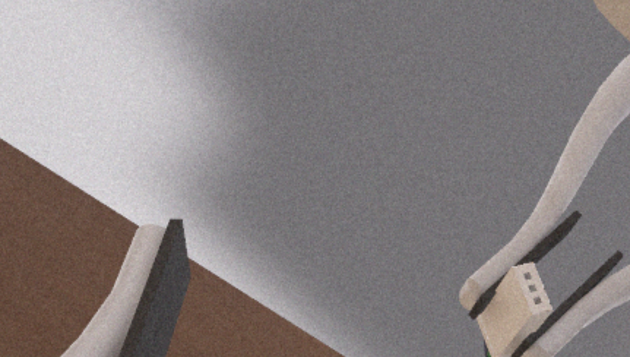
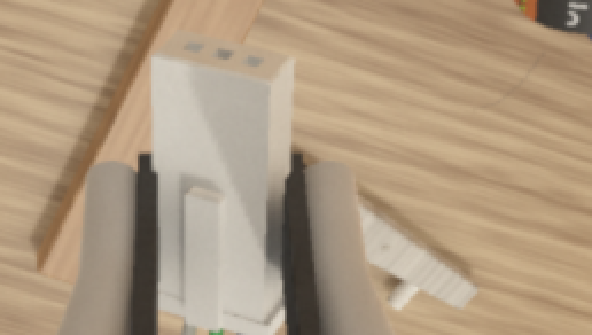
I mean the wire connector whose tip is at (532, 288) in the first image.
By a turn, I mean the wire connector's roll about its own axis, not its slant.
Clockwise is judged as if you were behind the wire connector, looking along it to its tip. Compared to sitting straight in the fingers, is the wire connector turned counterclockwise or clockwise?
Counterclockwise
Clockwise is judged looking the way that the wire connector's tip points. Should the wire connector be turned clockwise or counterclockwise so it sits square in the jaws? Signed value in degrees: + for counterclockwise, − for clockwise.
-26.0
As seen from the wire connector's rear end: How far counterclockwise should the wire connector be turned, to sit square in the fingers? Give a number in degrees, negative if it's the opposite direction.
-26.0
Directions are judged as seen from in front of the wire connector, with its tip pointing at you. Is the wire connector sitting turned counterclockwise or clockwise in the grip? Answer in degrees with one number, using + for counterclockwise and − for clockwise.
-26.0
